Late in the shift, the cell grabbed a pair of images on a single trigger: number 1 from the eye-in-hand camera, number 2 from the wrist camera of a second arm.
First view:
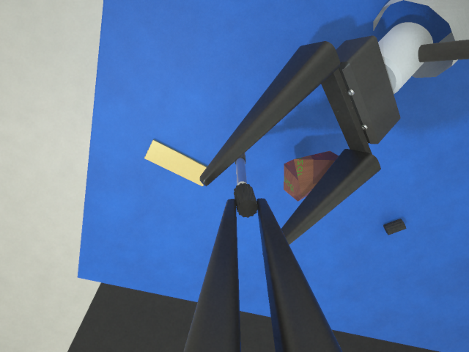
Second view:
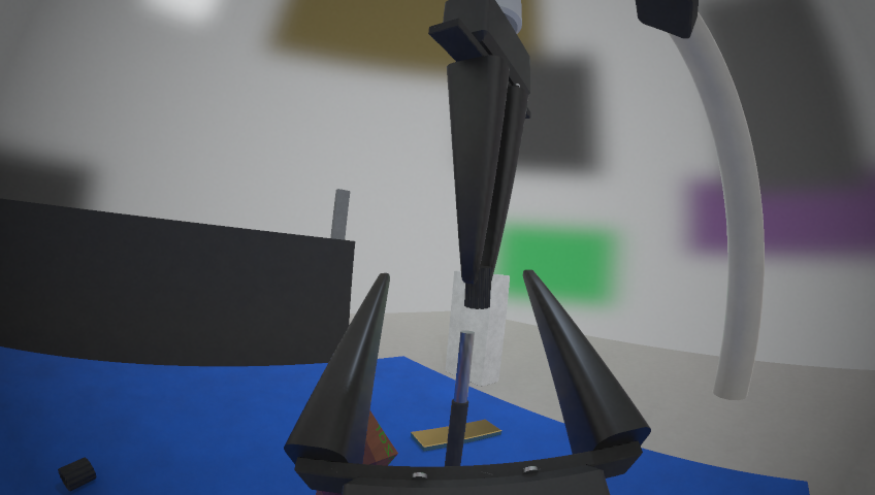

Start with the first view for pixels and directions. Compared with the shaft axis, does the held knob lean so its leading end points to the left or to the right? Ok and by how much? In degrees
Left, 5°
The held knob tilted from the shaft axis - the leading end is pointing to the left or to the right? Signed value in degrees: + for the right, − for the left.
-5
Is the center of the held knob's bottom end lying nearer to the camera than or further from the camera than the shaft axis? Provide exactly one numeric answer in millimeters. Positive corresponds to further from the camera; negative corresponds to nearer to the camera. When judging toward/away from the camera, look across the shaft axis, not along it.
-5
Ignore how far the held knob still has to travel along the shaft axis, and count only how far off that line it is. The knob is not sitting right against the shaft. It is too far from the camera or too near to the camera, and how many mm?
Too near to the camera, by 5 mm.
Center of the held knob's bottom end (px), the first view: (243, 191)
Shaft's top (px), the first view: (242, 185)
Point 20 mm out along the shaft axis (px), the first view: (243, 199)
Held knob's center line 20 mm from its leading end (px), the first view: (247, 206)
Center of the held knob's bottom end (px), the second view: (477, 306)
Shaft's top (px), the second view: (467, 332)
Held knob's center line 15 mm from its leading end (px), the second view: (478, 280)
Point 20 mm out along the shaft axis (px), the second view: (470, 298)
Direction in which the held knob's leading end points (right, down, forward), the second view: [-0.04, 1.00, 0.03]
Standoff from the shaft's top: 16 mm
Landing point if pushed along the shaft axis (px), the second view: (474, 333)
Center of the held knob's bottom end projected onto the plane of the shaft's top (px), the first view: (242, 180)
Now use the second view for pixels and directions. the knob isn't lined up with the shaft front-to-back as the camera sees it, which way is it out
forward, toward the camera
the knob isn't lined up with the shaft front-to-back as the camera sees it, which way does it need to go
back, away from the camera
